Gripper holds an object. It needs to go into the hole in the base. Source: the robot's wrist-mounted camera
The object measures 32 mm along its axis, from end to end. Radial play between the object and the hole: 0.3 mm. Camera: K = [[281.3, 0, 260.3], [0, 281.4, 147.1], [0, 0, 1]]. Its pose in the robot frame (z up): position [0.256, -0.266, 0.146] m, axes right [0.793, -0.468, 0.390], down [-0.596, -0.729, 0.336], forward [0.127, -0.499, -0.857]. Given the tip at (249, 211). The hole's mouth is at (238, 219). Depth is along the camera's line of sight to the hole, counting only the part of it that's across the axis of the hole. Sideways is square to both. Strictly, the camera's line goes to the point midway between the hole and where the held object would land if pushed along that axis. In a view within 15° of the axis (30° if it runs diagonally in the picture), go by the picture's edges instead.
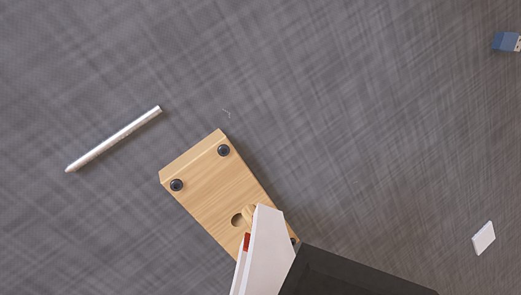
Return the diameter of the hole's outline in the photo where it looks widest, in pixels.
17 px
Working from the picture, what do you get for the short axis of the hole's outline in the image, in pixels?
13 px
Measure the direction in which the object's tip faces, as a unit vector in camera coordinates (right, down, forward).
[-0.36, -0.32, 0.87]
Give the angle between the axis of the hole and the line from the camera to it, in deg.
39°
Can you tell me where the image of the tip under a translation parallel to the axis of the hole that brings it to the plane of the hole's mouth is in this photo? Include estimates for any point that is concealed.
(241, 200)
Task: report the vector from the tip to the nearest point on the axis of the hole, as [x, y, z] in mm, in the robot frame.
[-8.8, -10.4, 0.0]
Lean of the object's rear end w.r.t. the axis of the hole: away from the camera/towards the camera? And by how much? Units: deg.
Towards, 2°
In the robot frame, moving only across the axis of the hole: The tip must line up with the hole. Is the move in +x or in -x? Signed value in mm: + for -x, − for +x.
9
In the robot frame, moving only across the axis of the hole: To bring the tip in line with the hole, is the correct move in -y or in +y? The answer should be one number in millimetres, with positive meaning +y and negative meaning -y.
-10
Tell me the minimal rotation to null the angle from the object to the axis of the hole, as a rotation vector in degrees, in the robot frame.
[2, 1, 0]
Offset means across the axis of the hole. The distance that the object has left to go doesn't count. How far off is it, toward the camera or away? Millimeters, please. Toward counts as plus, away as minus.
+11 mm
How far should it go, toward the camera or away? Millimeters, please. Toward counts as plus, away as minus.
-11 mm
